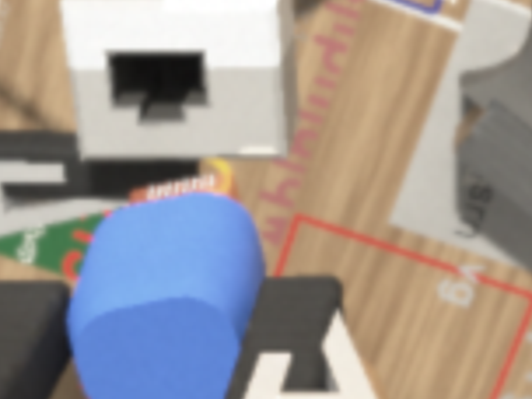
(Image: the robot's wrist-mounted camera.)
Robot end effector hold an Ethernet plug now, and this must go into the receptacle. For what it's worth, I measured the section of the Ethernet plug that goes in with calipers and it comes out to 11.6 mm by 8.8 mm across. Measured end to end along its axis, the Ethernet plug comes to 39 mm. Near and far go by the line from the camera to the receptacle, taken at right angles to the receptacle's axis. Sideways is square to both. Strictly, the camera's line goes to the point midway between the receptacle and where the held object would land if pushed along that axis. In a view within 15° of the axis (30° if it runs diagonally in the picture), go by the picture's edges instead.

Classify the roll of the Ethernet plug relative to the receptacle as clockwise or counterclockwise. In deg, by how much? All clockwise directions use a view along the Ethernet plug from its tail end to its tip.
Counterclockwise, 9.6 degrees

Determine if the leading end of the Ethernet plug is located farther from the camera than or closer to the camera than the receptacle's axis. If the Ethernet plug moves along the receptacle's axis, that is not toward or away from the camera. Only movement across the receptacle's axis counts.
Farther
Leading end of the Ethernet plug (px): (190, 206)
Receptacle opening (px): (158, 79)
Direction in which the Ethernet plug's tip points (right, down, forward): [-0.16, -0.39, 0.91]
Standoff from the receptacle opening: 28.6 mm
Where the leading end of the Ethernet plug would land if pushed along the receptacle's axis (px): (228, 125)
